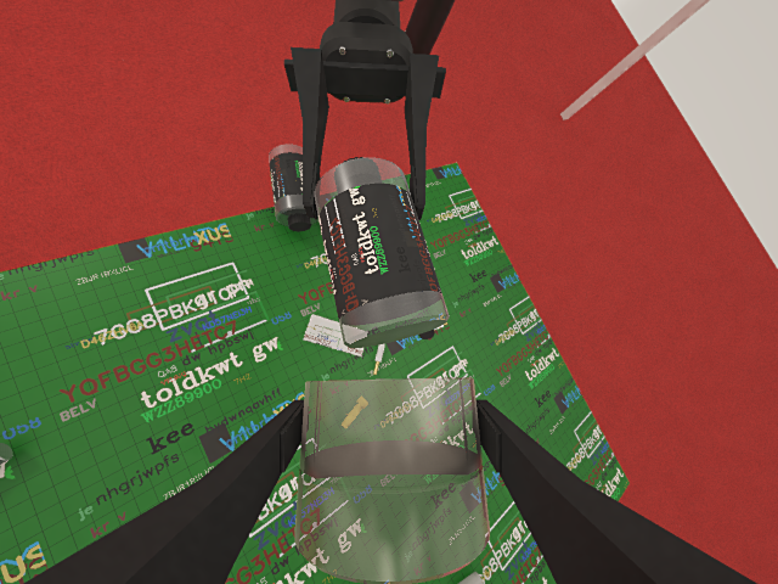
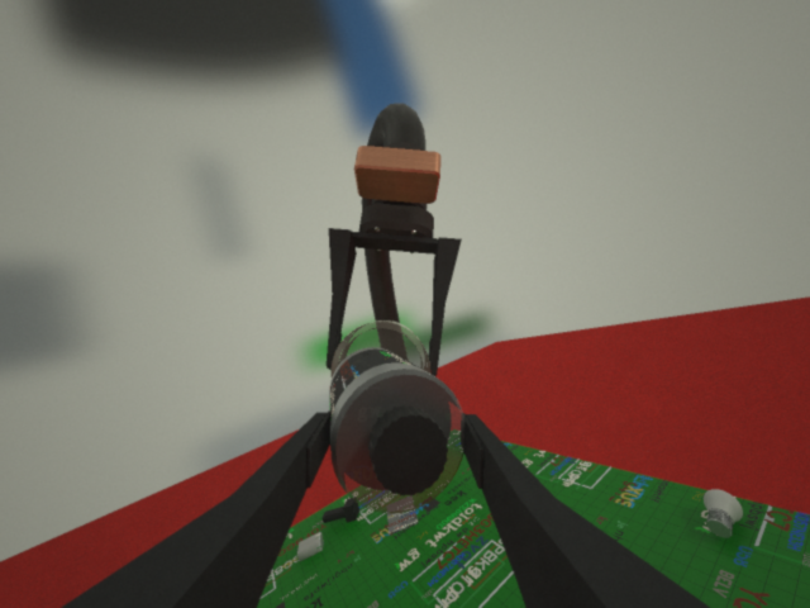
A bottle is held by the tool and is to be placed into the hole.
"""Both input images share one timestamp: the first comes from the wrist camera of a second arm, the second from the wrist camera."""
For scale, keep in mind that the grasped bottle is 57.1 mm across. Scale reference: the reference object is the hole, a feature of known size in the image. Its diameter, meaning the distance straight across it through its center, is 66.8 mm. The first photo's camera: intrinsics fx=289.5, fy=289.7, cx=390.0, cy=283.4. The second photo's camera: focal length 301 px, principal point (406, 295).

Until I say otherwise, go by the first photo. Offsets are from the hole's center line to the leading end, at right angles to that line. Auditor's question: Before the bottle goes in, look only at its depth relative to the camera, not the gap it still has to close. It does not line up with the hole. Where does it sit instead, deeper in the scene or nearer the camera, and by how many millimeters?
Deeper in the scene, 7.9 mm
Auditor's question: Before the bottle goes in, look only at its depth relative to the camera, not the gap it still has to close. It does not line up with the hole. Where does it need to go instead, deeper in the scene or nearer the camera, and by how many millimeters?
Nearer the camera, 7.9 mm
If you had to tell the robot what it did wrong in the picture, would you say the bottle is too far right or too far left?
I'd say it's too far right.
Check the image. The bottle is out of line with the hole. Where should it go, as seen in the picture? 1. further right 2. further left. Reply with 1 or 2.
2
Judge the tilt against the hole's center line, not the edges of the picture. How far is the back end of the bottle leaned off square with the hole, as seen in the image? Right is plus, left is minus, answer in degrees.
-13.0°
